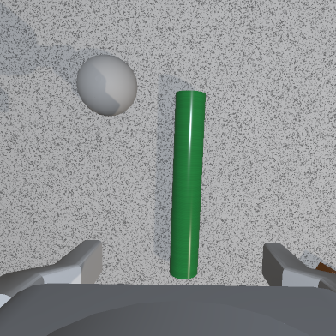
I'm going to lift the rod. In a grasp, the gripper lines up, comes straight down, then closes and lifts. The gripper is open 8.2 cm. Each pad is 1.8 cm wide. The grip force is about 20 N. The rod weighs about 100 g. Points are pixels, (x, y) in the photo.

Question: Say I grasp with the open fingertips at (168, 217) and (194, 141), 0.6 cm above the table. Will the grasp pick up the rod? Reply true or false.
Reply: false
